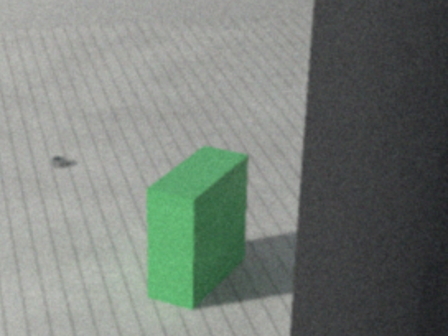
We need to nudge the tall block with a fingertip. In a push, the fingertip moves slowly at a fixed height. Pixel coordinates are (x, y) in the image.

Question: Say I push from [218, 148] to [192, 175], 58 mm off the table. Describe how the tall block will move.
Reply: It slides, and turns counterclockwise by about 10° (seen from above).
